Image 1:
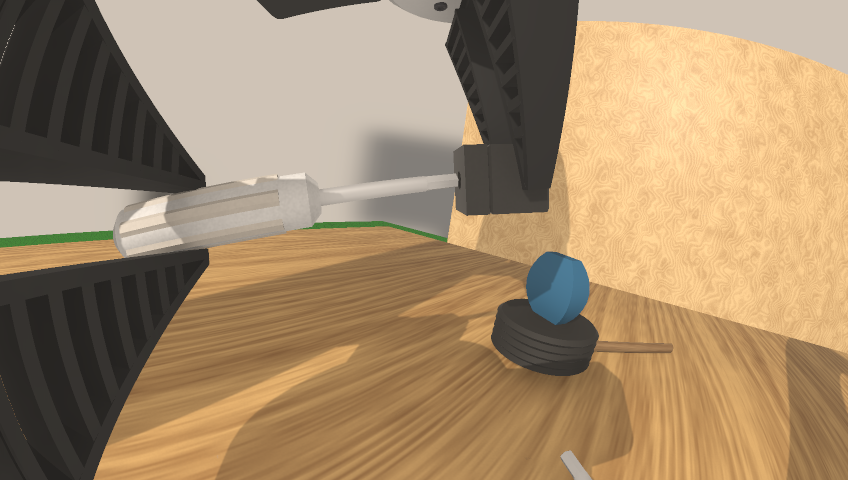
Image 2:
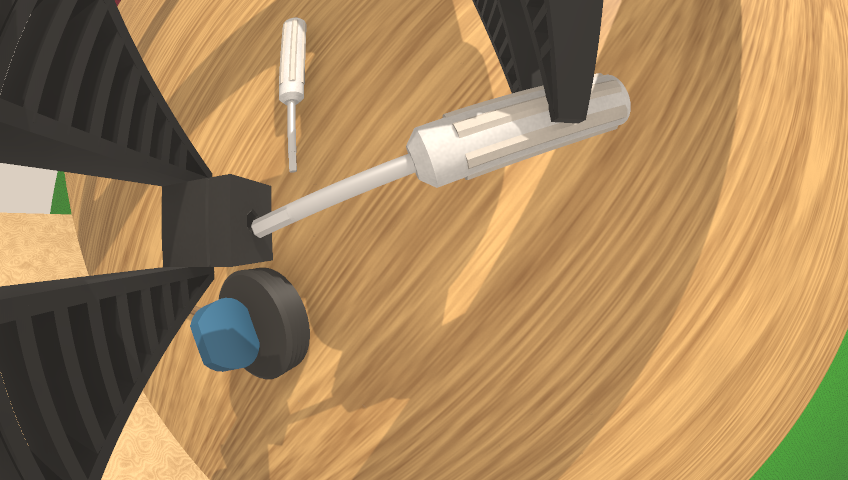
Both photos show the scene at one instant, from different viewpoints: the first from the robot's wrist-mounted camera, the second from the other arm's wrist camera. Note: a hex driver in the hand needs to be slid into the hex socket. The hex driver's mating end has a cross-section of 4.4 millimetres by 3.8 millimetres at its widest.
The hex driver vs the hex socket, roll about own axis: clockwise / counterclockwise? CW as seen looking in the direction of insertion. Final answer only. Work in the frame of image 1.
counterclockwise
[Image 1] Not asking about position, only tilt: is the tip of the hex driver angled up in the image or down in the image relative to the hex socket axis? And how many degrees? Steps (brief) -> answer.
Tip at (455, 180)
50 mm back along its center line: (279, 204)
If it were straight, that would be at (290, 192)
The difference has a component of 10.0 px down in the image
At about 3.58 px/mm, that's 10.0 / 3.58 = 2.8 mm
Its rear end leans asin(2.8 / 50) = 3° that way, so its tip points up in the image
Answer: 3° up
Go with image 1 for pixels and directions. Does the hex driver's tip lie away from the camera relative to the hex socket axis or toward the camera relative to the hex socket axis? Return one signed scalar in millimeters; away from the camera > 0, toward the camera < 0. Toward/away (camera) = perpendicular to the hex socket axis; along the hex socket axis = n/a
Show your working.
Image 1: tip at (455, 180), hex socket at (459, 180)
Image 2: tip at (255, 229), hex socket at (252, 221)
Let g be the gap along the axis, d the offset away from image 1's camera, and s the offset downward in image 1
s ≈ 0.0 mm
In image 1 it looks 1.1 mm out along the axis: 0.99 g + 0.16 d = 1.1
In image 2 it looks 2.0 mm across the axis (down is positive): 1.0 d + 0.08 s = 2.0
Solving: g = 0.8 mm, d = 2.0 mm
Answer: 2.0
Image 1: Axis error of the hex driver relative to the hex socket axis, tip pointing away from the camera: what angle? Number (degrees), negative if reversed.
19
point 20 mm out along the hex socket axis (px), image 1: (389, 183)
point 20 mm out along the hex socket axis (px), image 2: (330, 216)
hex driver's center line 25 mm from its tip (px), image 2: (351, 187)
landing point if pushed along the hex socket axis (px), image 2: (253, 229)
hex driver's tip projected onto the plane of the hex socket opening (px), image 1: (458, 180)
